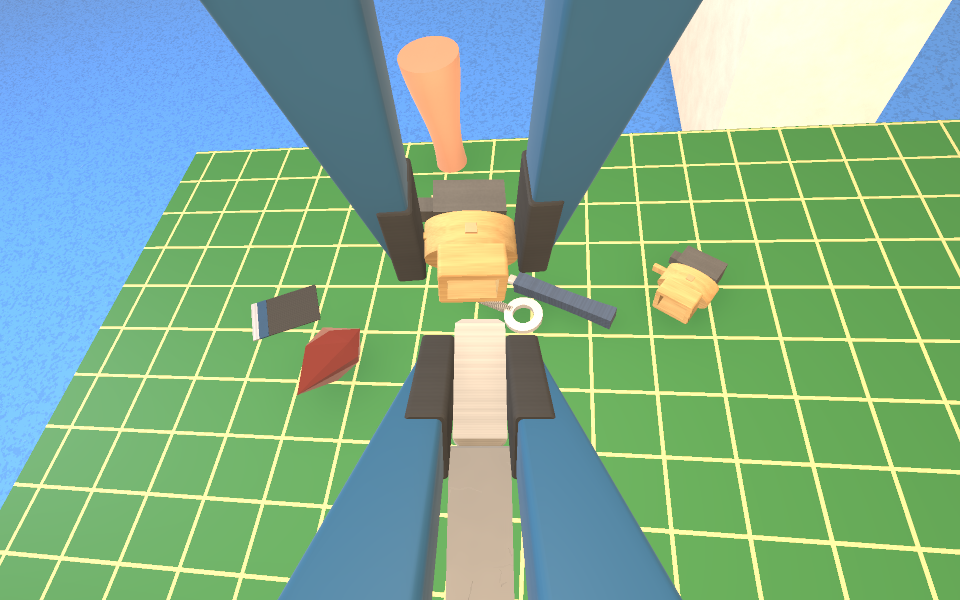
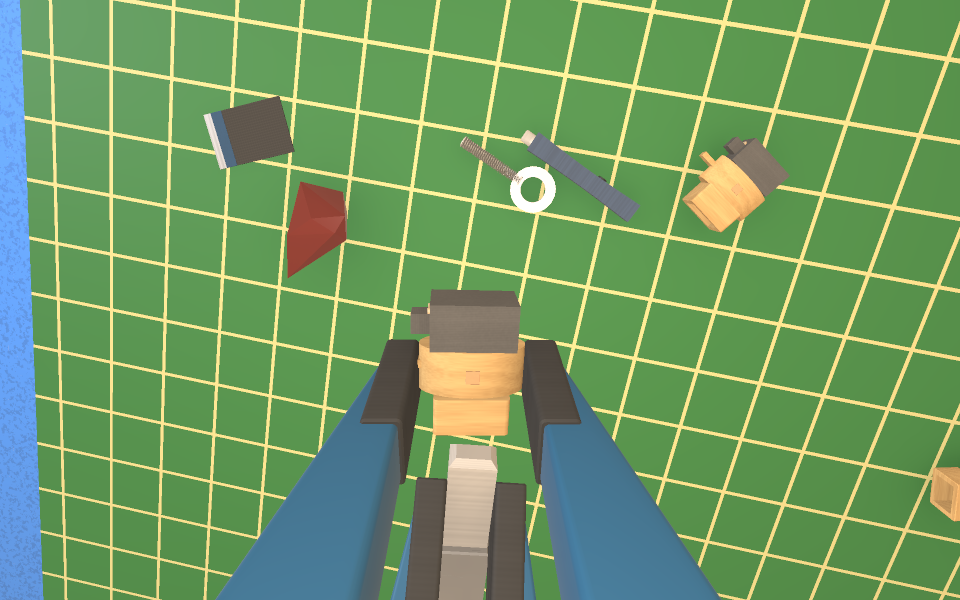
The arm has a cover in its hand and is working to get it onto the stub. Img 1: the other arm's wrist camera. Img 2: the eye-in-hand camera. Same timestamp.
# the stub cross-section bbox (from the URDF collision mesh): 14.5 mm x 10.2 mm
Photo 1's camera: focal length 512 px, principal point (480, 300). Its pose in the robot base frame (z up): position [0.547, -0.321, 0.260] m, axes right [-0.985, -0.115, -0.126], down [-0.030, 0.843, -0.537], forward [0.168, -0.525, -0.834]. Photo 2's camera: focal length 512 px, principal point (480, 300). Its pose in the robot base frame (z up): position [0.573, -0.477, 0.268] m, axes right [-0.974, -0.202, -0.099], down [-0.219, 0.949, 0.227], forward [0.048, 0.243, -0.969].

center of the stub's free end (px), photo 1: (480, 322)
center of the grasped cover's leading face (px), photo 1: (472, 289)
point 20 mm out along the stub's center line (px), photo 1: (480, 262)
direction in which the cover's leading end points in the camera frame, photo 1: [0.05, 0.88, -0.47]
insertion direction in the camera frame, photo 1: [0.00, 0.93, -0.38]
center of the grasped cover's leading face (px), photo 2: (469, 419)
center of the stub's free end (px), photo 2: (473, 451)
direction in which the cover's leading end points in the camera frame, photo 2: [-0.04, 0.95, 0.31]
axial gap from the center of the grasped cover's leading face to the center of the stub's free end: 11.1 mm
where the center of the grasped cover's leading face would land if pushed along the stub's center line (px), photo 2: (466, 449)
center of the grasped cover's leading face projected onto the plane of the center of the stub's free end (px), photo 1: (472, 323)
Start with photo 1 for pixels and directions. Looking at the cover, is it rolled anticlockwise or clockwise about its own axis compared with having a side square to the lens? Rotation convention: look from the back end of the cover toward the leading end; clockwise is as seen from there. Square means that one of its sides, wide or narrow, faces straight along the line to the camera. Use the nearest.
anticlockwise
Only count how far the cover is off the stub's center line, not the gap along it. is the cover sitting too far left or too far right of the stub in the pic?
too far left
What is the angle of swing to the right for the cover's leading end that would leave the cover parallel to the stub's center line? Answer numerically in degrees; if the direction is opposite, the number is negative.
-3
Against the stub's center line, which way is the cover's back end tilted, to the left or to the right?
left
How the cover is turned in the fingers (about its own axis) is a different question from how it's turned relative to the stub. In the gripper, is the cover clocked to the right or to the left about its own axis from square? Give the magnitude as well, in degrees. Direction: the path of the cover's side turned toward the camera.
right, 3 degrees
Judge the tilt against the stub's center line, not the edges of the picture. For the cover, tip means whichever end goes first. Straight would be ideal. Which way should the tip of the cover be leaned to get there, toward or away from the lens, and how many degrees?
Away from the lens, 6°
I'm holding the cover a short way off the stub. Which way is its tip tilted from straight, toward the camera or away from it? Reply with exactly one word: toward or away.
toward
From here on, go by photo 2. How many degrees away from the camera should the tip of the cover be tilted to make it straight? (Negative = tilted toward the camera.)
6°
